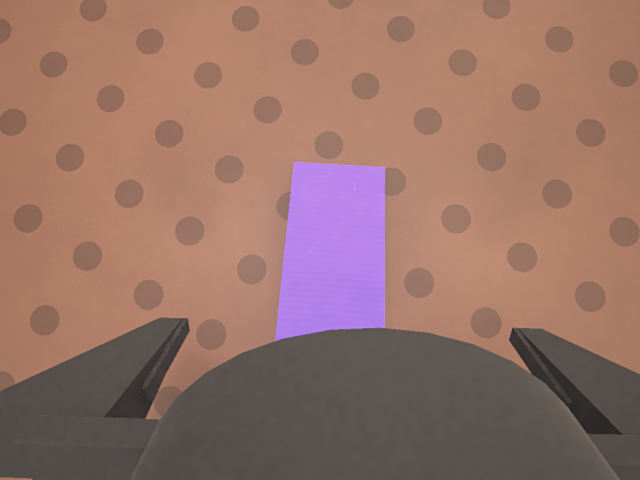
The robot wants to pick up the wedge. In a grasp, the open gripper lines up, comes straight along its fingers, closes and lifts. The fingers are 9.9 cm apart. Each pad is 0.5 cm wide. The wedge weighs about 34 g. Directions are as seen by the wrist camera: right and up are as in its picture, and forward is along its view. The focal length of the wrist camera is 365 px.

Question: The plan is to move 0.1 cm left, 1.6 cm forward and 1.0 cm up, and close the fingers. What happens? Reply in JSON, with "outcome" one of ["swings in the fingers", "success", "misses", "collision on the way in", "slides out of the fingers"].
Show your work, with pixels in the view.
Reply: Open fingertips: (202, 285) and (483, 293)
Their height above the table: 1.1 cm
Way in: clear.
The fingers overlap it by 0.9 cm from their tips.
Width at the pads: 3.4 cm
Once gripped, the pads press on it head-on.
Weight: about 34 g
Center of mass: (331, 296)
The pads can hold that.
Answer: {"outcome": "success"}

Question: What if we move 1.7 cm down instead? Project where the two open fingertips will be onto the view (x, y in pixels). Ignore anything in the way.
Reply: (189, 378) and (510, 388)

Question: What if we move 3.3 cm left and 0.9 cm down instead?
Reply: (84, 351) and (403, 361)

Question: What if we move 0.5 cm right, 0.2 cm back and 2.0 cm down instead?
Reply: (201, 393) and (529, 403)

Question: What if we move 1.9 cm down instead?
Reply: (189, 386) and (510, 396)

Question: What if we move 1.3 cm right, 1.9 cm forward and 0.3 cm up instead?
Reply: (245, 304) and (519, 312)
